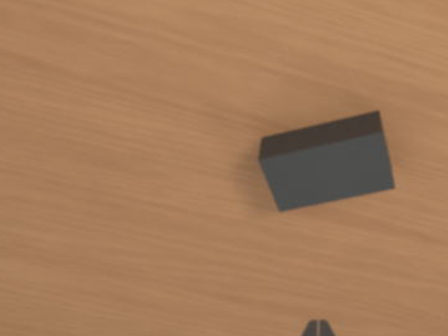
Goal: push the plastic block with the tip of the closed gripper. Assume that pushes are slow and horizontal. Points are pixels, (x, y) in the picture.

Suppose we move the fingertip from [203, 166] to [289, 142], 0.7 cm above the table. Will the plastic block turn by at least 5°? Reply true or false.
true
